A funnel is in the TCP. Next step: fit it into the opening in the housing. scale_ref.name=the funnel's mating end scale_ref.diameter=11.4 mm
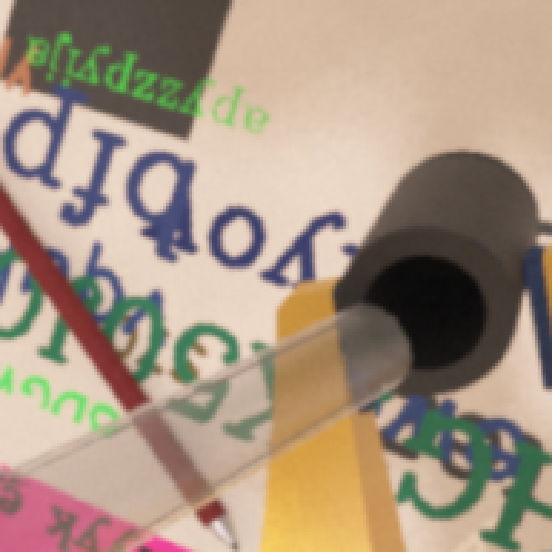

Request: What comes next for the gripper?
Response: Swing the funnel's rear end 24.3° right and 16.2° to the near side, pivoting on its tip. Shift the funnel 0.003 m right and 0.004 m to the near side. Then slide it straight in.
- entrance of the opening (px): (424,313)
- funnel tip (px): (372,346)
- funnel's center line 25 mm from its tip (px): (206,437)
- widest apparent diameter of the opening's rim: 125 px
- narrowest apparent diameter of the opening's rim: 115 px
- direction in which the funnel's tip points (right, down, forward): [0.76, -0.36, 0.54]
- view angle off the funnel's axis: 43.3°
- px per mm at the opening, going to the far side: 9.3
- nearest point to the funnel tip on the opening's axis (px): (418,326)
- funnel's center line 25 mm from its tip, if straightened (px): (329,436)
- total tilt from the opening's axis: 28.9°
